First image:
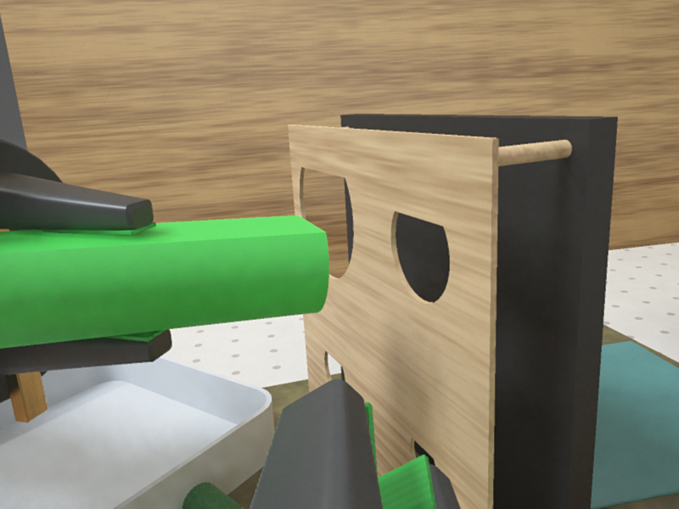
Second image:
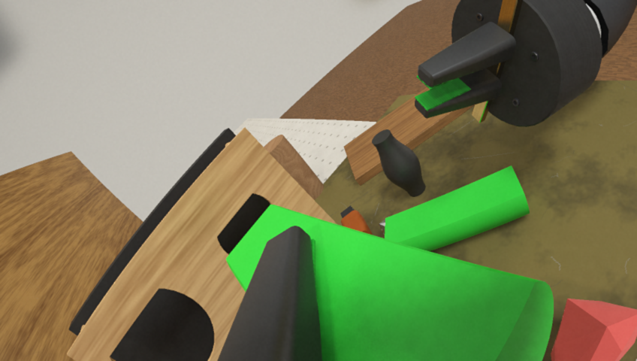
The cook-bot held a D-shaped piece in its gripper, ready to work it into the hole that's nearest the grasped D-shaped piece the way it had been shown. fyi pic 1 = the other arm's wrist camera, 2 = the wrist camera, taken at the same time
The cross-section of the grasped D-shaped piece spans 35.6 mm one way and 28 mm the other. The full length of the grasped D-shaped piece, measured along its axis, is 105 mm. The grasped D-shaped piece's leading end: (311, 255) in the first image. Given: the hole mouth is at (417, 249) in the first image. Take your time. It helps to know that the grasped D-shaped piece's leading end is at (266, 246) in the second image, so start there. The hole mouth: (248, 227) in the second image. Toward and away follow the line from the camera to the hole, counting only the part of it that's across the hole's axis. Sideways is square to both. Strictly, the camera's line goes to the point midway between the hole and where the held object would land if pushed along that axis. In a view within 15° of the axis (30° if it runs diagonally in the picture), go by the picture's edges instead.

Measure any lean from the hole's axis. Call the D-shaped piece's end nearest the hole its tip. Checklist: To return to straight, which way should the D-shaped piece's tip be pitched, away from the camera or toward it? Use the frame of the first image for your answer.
The tip should be pitched 3° away from the camera.
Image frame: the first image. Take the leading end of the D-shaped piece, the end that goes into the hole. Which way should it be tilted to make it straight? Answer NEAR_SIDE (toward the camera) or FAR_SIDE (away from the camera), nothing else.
FAR_SIDE
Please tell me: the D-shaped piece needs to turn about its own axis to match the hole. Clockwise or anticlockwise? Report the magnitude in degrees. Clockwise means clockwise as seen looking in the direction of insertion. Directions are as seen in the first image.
0°
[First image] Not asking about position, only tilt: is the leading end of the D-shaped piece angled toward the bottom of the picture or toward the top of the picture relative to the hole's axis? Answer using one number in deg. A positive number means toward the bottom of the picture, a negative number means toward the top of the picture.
5
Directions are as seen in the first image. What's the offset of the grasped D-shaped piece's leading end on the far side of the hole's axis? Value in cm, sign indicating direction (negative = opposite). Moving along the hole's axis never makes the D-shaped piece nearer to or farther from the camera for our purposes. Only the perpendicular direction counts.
0.4
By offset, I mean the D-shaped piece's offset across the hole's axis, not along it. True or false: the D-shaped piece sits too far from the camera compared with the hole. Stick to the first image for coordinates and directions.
True
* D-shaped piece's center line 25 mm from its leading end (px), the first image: (230, 261)
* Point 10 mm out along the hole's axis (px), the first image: (391, 254)
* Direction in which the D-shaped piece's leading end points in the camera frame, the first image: [0.94, -0.07, 0.33]
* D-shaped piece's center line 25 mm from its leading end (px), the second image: (287, 262)
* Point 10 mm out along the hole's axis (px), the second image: (255, 230)
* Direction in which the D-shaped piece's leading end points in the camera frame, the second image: [-0.46, -0.03, 0.89]
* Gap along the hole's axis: 3.5 cm
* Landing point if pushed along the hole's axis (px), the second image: (239, 231)
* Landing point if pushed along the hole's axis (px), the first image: (409, 238)
